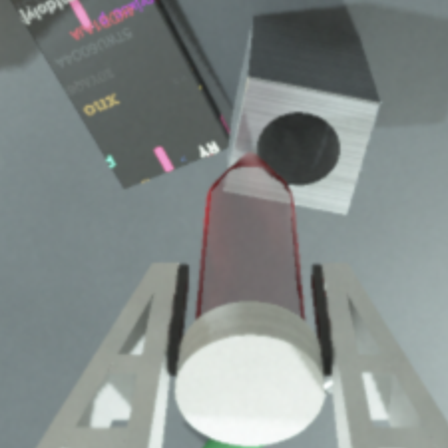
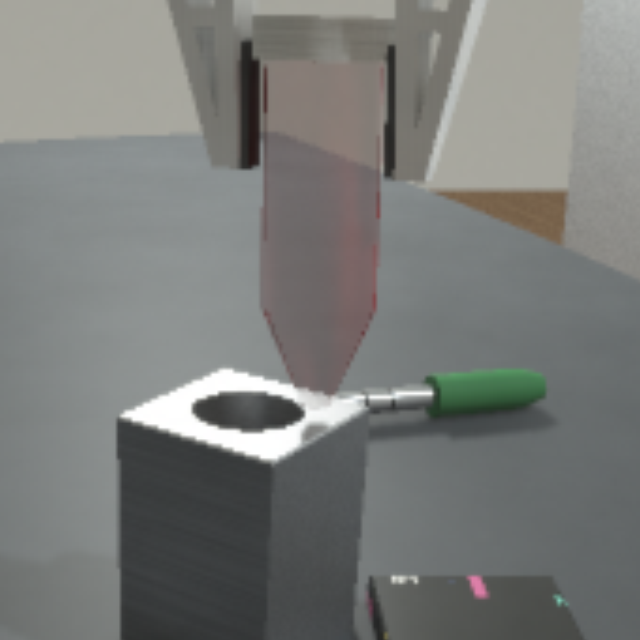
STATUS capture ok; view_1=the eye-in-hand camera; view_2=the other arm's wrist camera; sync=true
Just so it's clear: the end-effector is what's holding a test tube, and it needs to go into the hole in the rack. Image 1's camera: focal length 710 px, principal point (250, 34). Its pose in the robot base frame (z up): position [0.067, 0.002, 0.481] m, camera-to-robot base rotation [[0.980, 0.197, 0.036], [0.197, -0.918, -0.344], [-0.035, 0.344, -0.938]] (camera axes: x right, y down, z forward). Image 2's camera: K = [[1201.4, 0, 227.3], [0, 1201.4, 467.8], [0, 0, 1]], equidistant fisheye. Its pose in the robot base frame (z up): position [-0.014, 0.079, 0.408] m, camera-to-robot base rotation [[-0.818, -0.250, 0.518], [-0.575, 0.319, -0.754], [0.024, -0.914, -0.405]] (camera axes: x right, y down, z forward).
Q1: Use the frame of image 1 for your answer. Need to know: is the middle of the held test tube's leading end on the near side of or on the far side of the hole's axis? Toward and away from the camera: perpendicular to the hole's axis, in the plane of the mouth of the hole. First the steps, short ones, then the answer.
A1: Image 1: leading end at (250, 161), hole at (298, 149)
Image 2: leading end at (315, 405), hole at (247, 410)
Let g be the gap along the axis, d the offset away from image 1's camera, and s the offset to the right in image 1
s ≈ -11.2 mm
In image 1 it looks 2.1 mm out along the axis: 0.49 g + 0.87 d + 0.06 s = 2.1
In image 2 it looks 1.2 mm out along the axis: 0.93 g + 0.33 d + 0.13 s = 1.2
Solving: g = 2.2 mm, d = 2.0 mm
Answer: far side
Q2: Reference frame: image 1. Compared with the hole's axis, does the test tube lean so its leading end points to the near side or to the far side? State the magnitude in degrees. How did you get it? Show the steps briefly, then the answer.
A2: Leading end at (250, 161)
50 mm back along its center line: (250, 326)
If it were straight, that would be at (239, 316)
The difference has a component of 9.7 px to the far side
At about 4.85 px/mm, that's 9.7 / 4.85 = 2.0 mm
Its rear end leans asin(2.0 / 50) = 2° that way, so its leading end points to the near side
Answer: 2 deg to the near side
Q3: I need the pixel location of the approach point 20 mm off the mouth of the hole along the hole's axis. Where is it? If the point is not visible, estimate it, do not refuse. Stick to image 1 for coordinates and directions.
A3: (301, 197)
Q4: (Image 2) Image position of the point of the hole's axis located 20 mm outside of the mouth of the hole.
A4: (251, 295)
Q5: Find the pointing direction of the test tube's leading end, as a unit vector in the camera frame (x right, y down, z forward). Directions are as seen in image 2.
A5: [-0.01, 0.93, 0.36]
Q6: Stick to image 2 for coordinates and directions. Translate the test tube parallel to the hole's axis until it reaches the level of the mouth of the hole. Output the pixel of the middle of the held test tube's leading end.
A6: (314, 417)
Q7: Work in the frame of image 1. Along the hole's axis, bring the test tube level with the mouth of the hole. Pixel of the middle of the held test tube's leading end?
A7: (250, 156)
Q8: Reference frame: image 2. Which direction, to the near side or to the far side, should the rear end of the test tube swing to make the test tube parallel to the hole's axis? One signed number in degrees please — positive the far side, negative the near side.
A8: -3
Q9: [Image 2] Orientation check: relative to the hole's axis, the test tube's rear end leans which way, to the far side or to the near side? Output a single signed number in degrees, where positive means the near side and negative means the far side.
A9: -3
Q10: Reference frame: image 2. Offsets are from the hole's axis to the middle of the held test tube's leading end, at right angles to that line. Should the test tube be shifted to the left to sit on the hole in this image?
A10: Yes
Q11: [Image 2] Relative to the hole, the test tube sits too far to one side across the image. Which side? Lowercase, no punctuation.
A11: right
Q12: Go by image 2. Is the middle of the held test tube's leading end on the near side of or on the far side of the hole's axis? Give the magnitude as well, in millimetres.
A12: 2.1 mm to the near side
